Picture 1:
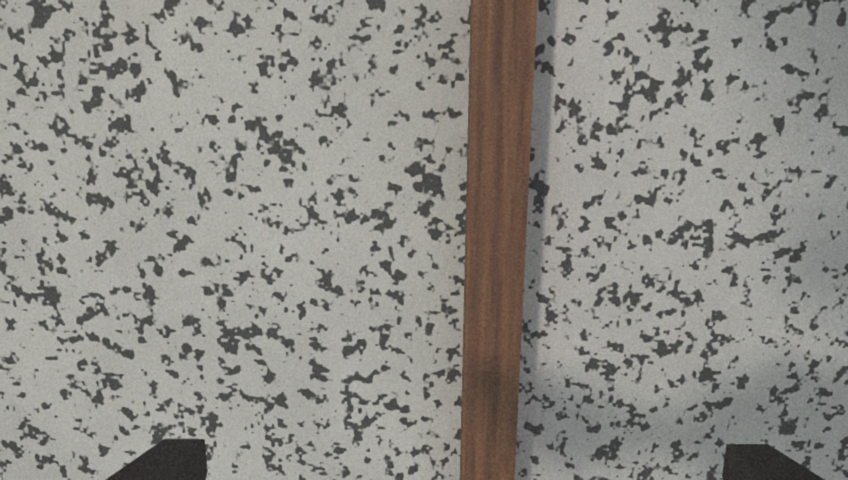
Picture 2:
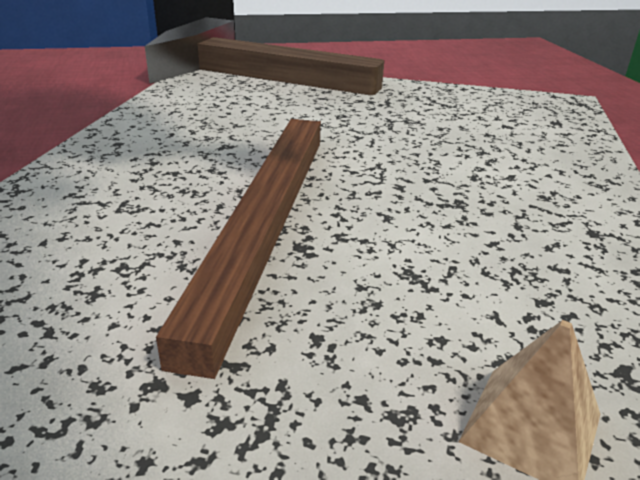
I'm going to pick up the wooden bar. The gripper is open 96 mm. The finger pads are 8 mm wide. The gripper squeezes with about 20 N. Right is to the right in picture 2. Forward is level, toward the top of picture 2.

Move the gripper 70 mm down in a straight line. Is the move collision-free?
Yes.
